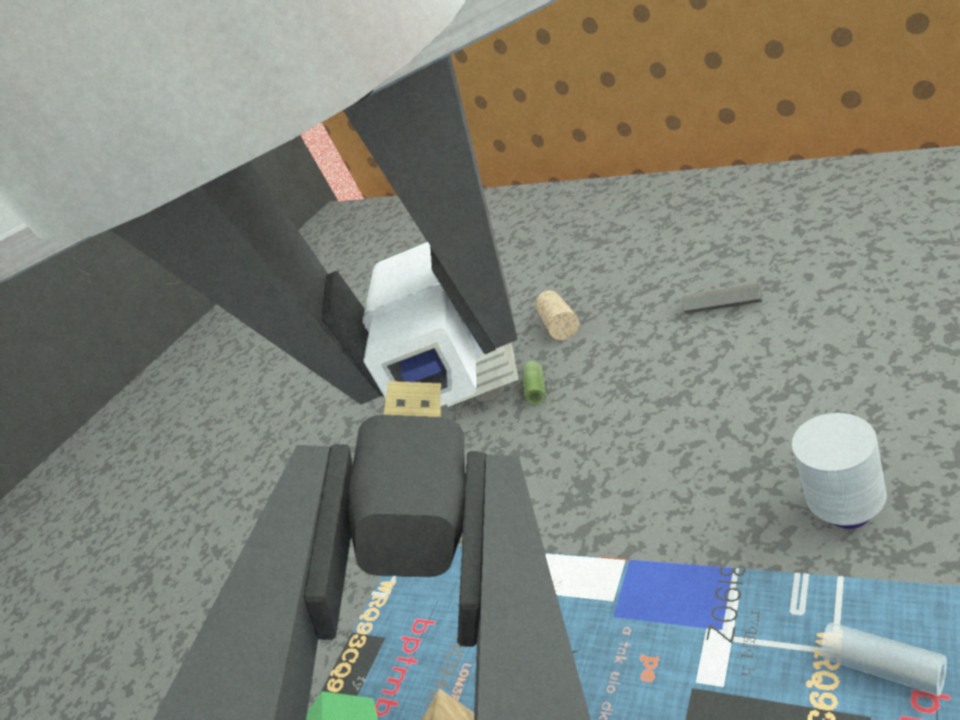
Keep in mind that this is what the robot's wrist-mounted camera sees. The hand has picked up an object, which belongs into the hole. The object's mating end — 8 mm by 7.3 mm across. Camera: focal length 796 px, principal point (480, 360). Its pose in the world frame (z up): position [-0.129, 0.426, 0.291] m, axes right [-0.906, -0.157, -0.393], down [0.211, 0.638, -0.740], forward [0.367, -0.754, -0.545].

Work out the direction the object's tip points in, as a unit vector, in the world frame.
[0.23, -0.97, -0.05]
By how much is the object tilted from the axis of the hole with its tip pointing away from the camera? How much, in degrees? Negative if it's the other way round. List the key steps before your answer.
If it were straight, the object would be seen about 35° from end-on
It's seen about 35° from end-on
Its tail end leans 35 - 35 = 0°
Final answer: 0
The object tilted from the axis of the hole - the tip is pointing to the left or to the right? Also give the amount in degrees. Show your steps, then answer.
Tip at (413, 401)
30 mm back along its center line: (404, 543)
If it were straight, that would be at (401, 541)
The difference has a component of 3.2 px to the right
At about 8.24 px/mm, that's 3.2 / 8.24 = 0.4 mm
Its tail end leans asin(0.4 / 30) = 1° that way, so its tip points to the left
Final answer: 1° left
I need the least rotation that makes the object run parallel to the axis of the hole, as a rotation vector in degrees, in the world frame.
[1, 0, 0]
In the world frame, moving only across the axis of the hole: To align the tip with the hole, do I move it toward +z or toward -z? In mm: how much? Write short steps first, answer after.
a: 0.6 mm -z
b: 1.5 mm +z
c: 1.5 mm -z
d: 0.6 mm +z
Move to the right ≈ 0.8 mm, along [-0.86, -0.16, -0.49]
Move further from the camera ≈ 1.3 mm, along [0.47, 0.16, -0.87]
z: 0.8 × -0.49 + 1.3 × -0.87 = -1.5 mm
Final answer: c
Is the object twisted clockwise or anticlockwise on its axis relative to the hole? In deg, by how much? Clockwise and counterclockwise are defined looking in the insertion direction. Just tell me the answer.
27° clockwise
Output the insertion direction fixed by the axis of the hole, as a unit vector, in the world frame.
[0.22, -0.97, -0.06]
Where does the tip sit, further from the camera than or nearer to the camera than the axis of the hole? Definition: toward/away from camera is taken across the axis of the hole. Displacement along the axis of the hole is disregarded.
nearer
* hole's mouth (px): (420, 375)
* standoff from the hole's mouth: 9.4 mm
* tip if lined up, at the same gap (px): (418, 408)
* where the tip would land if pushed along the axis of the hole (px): (416, 368)
